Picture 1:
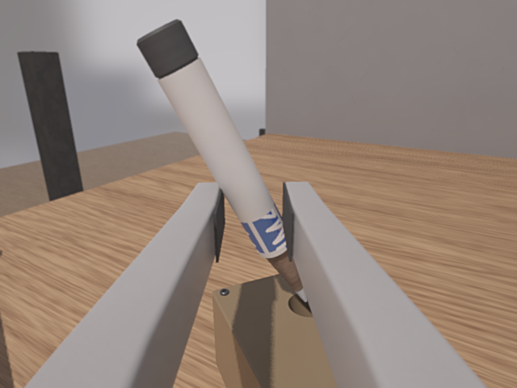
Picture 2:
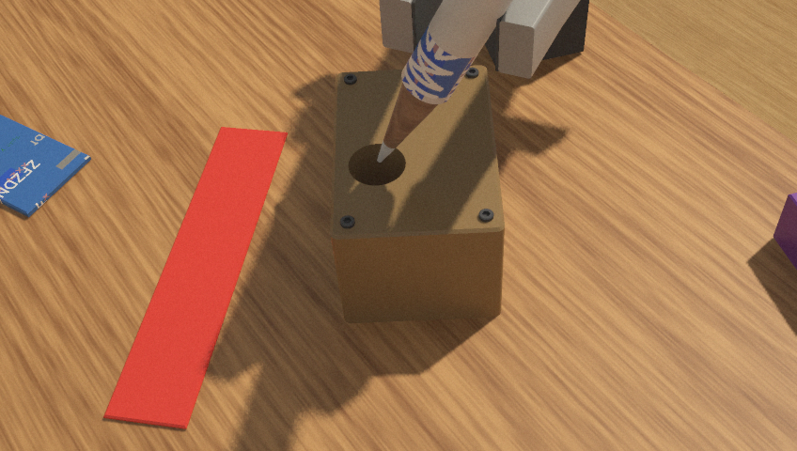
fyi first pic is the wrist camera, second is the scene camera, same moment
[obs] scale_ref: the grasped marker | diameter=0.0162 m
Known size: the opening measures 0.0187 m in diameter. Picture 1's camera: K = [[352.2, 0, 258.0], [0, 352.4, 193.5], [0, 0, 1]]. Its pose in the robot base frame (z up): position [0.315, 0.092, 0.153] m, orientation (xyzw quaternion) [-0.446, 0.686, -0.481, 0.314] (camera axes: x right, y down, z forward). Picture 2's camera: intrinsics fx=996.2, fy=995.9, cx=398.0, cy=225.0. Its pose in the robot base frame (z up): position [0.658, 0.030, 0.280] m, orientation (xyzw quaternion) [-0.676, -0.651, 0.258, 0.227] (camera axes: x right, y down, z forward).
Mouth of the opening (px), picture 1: (307, 304)
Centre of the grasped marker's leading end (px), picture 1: (305, 300)
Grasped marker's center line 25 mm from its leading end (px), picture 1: (285, 263)
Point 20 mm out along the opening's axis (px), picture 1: (309, 267)
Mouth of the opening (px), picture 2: (377, 164)
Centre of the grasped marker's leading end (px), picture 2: (379, 160)
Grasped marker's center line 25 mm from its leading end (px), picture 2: (410, 109)
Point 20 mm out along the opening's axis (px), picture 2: (372, 119)
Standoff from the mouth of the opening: 2.0 mm
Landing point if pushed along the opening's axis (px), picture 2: (379, 165)
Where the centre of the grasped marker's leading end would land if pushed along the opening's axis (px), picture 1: (305, 304)
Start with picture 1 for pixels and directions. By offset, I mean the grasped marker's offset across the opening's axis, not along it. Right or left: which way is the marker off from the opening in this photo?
It's off to the left.
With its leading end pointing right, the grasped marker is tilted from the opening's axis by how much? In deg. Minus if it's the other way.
23
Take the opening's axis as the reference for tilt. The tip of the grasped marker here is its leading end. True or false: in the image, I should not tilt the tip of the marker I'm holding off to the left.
False
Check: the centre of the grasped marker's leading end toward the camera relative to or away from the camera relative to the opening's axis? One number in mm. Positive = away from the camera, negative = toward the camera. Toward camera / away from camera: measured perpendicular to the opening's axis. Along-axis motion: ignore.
-0.2
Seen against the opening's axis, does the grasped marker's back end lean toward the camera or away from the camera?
Toward
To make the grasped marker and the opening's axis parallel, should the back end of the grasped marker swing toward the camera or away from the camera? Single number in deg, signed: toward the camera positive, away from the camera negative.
-13
